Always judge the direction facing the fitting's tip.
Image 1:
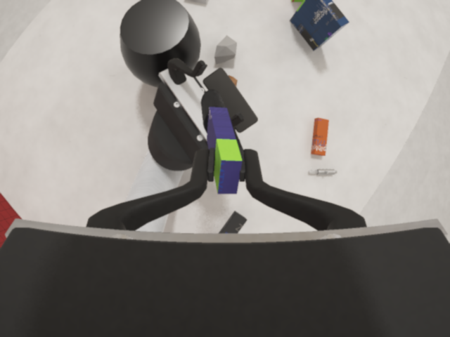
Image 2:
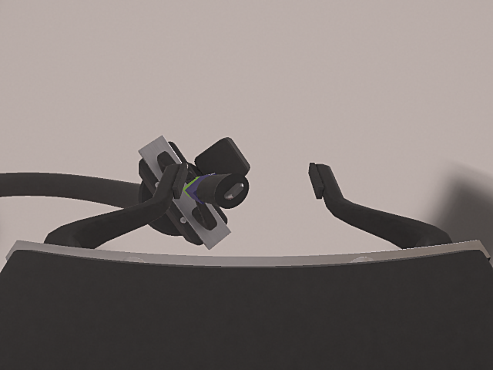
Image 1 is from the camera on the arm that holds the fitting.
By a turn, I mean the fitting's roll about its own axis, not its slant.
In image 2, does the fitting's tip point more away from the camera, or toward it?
Toward

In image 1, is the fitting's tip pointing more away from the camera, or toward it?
Away
